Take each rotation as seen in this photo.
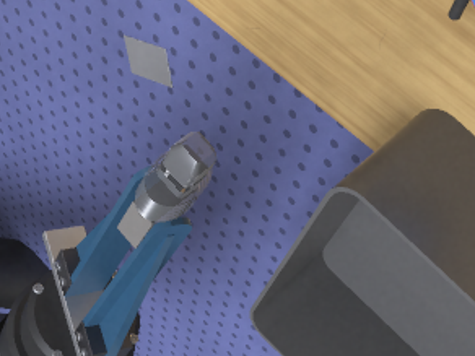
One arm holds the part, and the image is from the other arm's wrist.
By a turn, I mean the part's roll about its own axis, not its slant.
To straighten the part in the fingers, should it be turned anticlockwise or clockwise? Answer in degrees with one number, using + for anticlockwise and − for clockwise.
-26
